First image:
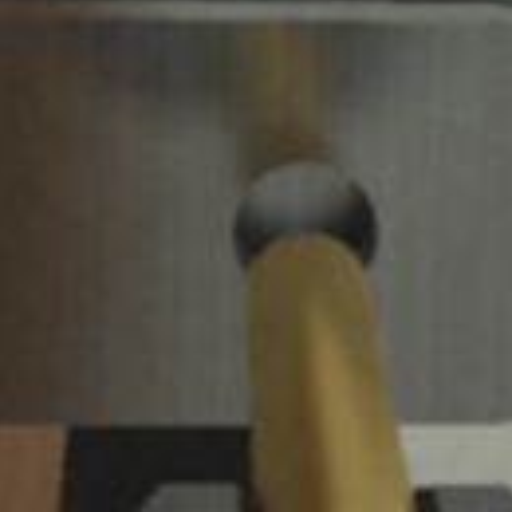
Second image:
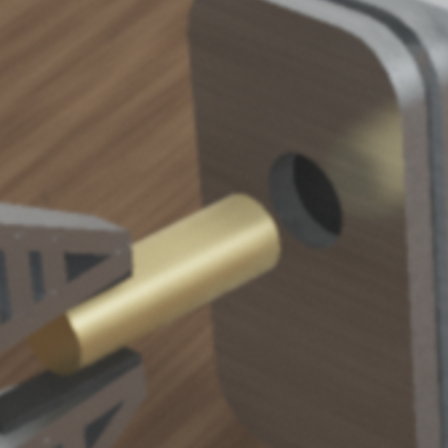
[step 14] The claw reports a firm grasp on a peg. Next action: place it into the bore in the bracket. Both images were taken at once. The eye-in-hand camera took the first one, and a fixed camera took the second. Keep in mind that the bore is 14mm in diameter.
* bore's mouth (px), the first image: x=305, y=234
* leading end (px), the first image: x=306, y=294
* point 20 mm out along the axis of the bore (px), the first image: x=325, y=370
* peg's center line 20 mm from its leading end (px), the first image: x=328, y=460
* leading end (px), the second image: x=249, y=232
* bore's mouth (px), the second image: x=305, y=201
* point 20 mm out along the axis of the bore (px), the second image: x=195, y=256
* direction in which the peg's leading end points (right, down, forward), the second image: [0.60, -0.39, 0.70]
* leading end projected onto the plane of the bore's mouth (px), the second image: x=304, y=205
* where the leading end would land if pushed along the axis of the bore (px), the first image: x=297, y=231

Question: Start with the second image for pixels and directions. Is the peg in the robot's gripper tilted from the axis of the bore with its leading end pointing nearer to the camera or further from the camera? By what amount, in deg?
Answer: 0°

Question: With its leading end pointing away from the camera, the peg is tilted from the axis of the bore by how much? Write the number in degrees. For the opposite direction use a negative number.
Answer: 0

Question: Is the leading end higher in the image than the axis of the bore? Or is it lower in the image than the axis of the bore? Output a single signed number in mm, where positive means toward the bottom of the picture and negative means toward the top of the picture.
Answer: 0.5

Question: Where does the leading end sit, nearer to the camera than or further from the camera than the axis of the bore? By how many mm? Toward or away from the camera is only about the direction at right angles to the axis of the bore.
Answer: further, 0.7 mm

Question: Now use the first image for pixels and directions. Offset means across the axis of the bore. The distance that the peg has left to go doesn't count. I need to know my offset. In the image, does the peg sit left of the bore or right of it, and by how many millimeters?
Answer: Left of it, 0.7 mm

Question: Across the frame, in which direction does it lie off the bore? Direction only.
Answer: left
